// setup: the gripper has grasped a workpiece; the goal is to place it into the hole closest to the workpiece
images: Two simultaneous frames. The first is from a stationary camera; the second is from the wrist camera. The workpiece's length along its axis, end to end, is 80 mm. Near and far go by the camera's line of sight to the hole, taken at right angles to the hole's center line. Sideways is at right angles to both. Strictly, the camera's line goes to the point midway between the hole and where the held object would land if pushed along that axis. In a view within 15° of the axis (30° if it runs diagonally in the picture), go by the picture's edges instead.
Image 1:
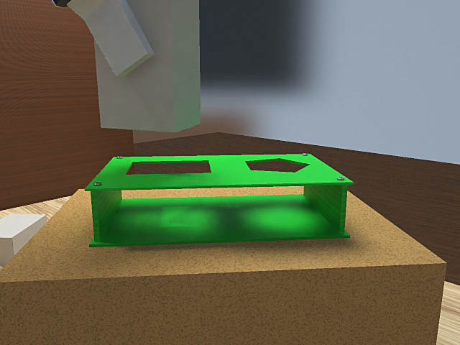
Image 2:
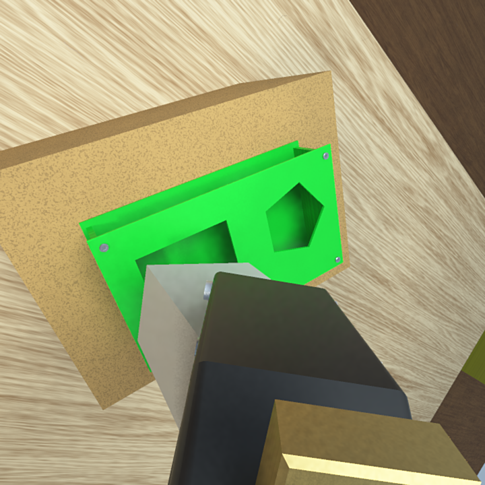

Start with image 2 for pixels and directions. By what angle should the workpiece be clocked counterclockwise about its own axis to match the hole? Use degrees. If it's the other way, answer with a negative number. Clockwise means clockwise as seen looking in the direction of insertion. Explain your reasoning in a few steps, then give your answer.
Across its tip, its midline runs from [142, 303] to [240, 295]
Matched to the hole, that would run from [145, 325] to [240, 276]
So it's rolled about 26° clockwise
So: +26

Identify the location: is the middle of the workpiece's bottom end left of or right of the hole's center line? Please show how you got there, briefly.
Tip at [195, 299], hole at [193, 269]
Gap along the axis ≈ 26.1 mm
Pushed straight in, it lands at [176, 277]
Its miss has a component of 17.8 px left
Scale that way ≈ 1.93 px/mm
Offset = 17.8 / 1.93 = 9.2 mm
So: left

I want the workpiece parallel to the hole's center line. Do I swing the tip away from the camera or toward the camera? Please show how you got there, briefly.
If it were straight, the workpiece would be seen about 35° from end-on
It's seen about 37° from end-on
Its back end leans 37 - 35 = 2° away from the camera, so its tip points toward the camera
So: away
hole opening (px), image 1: [169, 166]
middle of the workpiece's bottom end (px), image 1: [152, 125]
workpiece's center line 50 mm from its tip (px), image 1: [148, 41]
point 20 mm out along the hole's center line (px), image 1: [168, 135]
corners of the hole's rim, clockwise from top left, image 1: [132, 161], [208, 160], [211, 172], [124, 174]
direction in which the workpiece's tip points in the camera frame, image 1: [-0.01, 0.96, 0.27]
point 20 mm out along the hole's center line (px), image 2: [209, 284]
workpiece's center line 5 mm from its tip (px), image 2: [199, 304]
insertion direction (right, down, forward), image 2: [-0.49, -0.30, 0.82]
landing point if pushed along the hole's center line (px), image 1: [154, 167]
